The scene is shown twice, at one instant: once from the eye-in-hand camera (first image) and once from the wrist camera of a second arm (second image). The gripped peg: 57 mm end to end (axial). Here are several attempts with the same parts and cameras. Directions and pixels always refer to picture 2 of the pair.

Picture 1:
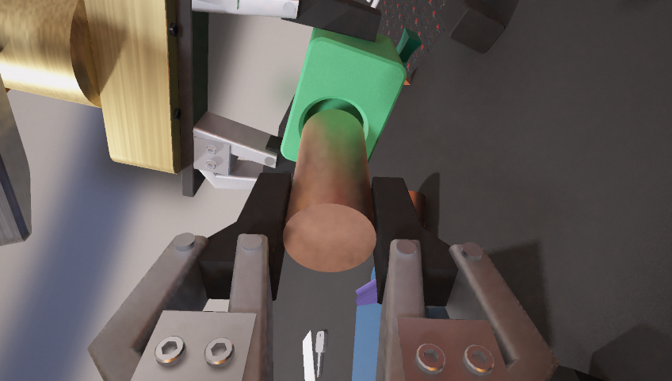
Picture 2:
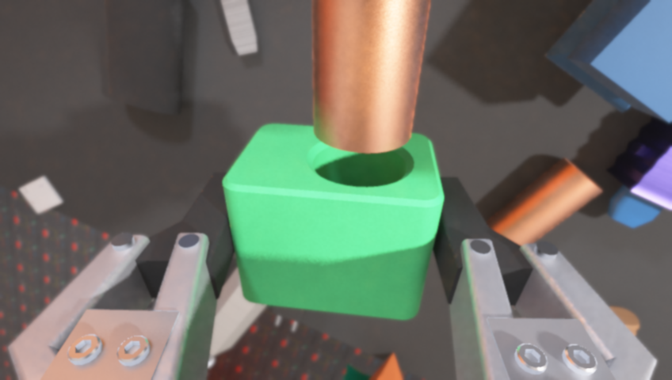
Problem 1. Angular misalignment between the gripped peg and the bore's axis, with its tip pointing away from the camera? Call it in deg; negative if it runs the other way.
0
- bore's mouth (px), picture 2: [360, 158]
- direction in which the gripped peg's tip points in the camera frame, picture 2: [-0.02, 0.83, 0.55]

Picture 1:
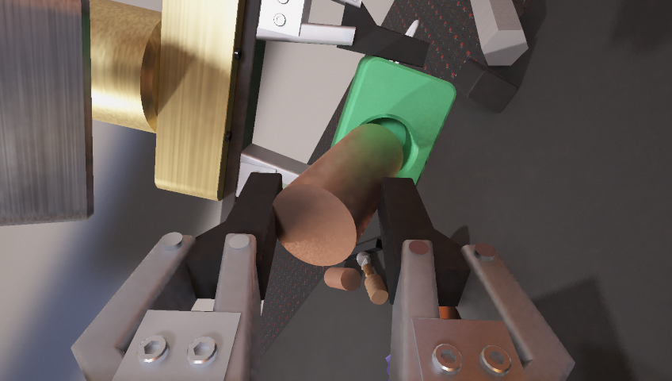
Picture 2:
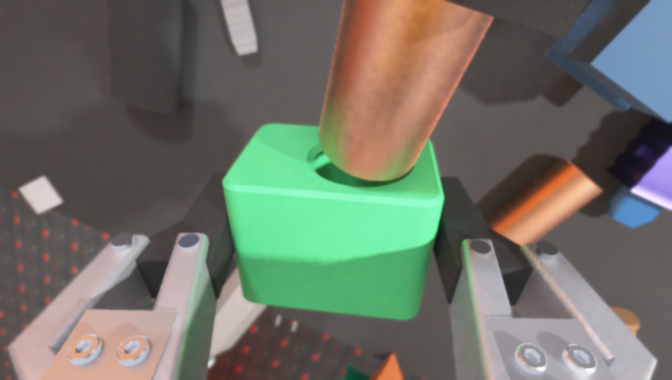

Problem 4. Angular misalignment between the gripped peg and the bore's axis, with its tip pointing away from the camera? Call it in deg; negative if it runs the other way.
19
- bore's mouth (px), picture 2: [360, 158]
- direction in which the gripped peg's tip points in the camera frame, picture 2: [-0.18, 0.59, 0.79]

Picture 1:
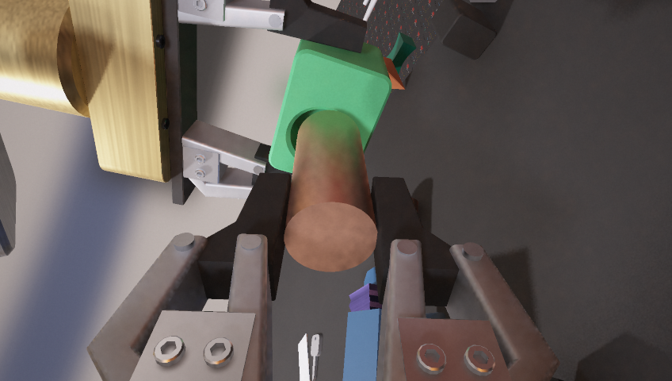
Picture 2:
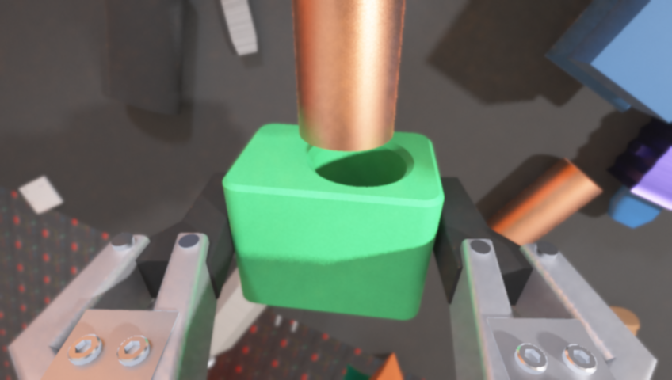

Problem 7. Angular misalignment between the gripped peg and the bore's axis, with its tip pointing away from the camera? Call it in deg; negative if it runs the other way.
-2
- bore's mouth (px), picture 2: [360, 158]
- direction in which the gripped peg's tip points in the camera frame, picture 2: [0.00, 0.85, 0.53]
